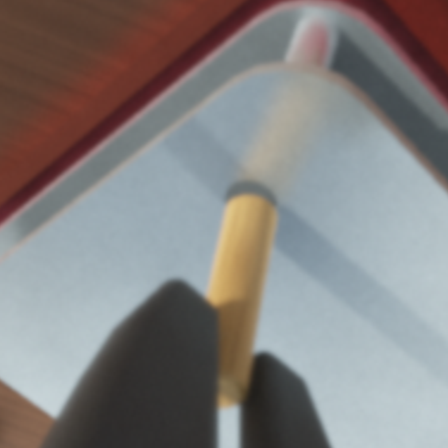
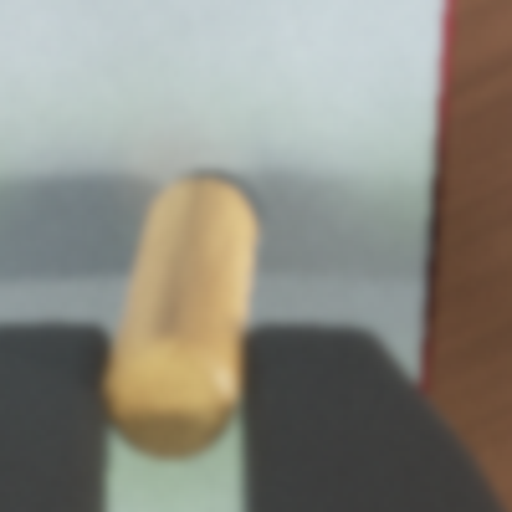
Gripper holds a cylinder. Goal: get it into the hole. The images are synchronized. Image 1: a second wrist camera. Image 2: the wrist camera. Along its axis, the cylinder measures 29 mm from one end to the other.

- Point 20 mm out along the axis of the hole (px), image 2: [214, 302]
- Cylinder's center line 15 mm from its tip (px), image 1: [234, 300]
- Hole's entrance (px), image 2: [210, 222]
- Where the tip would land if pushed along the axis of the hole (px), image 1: [254, 204]
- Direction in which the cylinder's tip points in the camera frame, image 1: [0.16, -0.78, 0.60]
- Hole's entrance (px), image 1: [251, 201]
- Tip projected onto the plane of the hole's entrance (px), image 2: [200, 222]
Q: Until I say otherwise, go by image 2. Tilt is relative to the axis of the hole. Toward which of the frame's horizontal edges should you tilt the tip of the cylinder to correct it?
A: Toward the bottom edge
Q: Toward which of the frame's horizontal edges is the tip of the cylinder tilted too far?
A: Toward the top edge
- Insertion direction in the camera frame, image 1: [0.25, -0.78, 0.57]
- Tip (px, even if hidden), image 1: [251, 212]
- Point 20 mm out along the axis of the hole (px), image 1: [209, 319]
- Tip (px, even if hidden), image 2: [200, 227]
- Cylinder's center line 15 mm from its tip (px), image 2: [185, 309]
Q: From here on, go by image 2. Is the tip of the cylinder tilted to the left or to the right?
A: The tip is tilted to the right.
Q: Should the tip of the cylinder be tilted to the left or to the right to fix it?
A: The tip should be tilted to the left.
